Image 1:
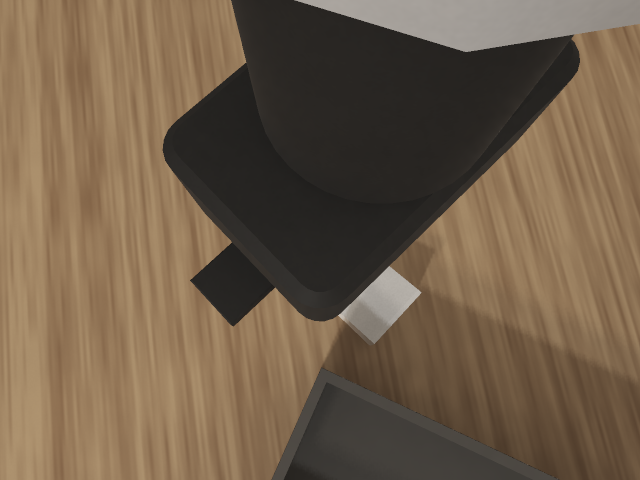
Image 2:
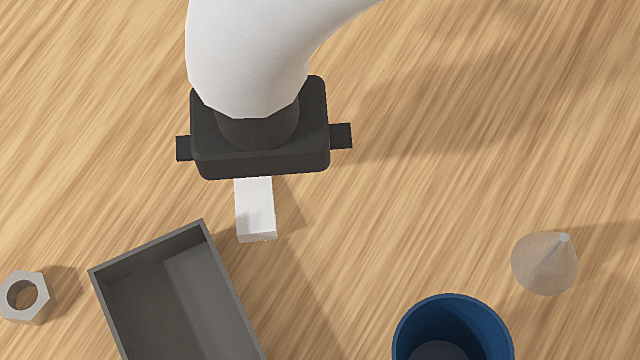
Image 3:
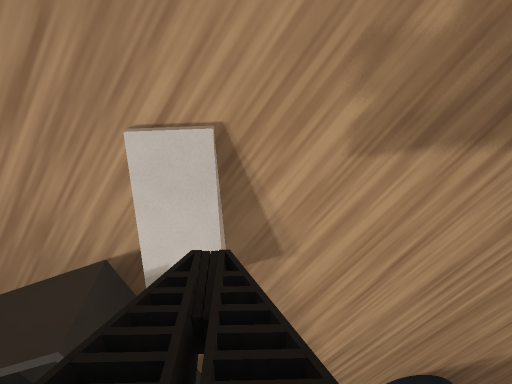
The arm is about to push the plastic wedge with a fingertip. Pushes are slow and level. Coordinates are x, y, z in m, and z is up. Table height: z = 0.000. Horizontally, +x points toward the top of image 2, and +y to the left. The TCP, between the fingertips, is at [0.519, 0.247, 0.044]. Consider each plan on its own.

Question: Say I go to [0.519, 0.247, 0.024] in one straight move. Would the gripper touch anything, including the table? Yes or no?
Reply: No

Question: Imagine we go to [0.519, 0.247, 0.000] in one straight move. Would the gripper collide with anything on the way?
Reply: Yes
